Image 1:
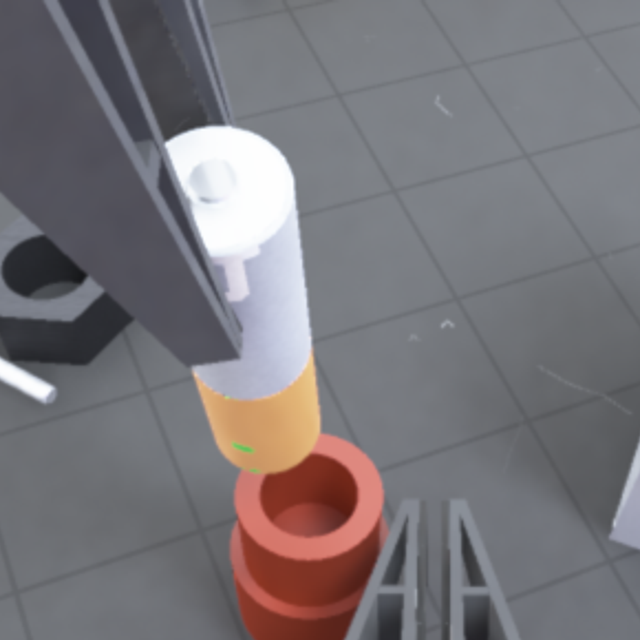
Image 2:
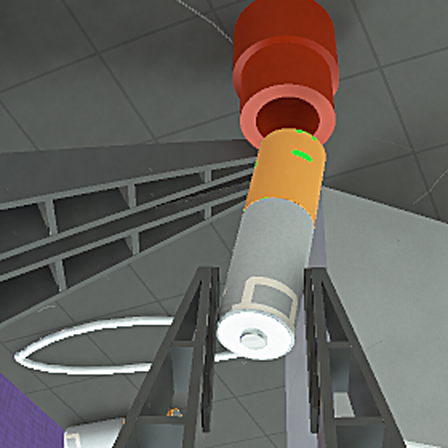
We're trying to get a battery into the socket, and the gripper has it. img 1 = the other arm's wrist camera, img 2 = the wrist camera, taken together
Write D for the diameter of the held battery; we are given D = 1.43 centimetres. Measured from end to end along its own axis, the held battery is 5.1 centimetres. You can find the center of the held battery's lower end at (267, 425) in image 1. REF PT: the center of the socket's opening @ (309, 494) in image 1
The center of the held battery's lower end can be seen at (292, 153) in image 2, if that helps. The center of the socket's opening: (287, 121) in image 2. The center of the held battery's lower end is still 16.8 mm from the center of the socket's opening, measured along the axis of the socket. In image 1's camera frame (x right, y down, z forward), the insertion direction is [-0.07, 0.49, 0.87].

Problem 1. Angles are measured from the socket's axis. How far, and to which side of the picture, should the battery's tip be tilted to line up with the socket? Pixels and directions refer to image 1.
3° to the left

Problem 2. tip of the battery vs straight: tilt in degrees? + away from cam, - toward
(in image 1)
+9°

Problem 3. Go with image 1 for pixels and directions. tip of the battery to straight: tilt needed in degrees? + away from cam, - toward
-9°

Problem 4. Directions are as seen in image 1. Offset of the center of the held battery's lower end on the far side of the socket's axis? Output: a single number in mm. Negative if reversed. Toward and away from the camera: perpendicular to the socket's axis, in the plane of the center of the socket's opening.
+1.0

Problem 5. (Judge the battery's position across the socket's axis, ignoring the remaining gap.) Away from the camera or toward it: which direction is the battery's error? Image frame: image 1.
Away from the camera.

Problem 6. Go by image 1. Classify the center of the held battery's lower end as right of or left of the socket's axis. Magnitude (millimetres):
Left, 5.3 mm

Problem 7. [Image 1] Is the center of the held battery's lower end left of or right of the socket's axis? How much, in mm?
Left, 5.3 mm
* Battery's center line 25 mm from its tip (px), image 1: (246, 329)
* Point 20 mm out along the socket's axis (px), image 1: (306, 415)
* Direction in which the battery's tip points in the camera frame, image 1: [-0.03, 0.34, 0.94]
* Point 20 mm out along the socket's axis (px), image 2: (290, 181)
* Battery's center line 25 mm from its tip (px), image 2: (275, 236)
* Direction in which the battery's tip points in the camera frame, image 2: [0.17, -0.75, 0.64]
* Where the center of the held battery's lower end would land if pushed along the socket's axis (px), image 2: (290, 103)
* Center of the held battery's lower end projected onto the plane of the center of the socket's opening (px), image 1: (273, 490)
